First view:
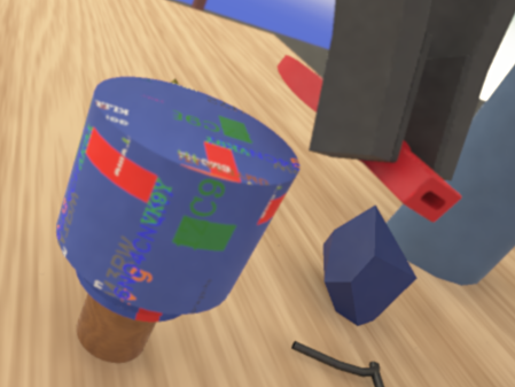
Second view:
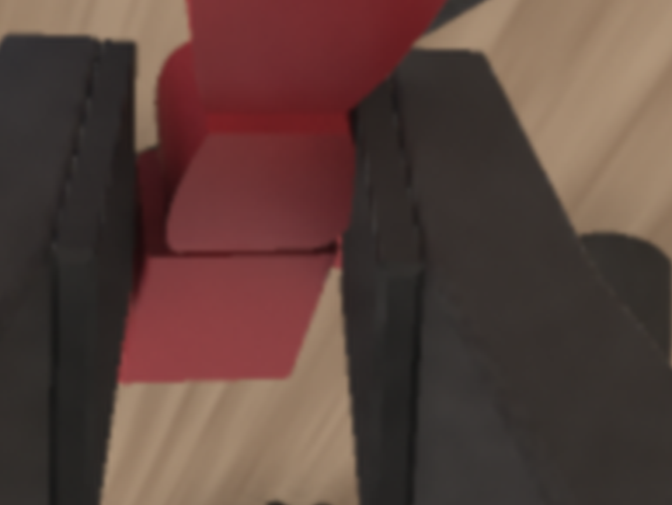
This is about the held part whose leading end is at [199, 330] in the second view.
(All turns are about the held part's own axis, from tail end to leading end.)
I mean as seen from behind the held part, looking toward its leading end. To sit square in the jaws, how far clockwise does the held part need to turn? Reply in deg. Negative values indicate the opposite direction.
+8.7

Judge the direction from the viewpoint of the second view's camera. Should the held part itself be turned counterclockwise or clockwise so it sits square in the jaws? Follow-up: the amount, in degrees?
8.7° clockwise

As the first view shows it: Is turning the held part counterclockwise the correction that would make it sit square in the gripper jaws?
yes
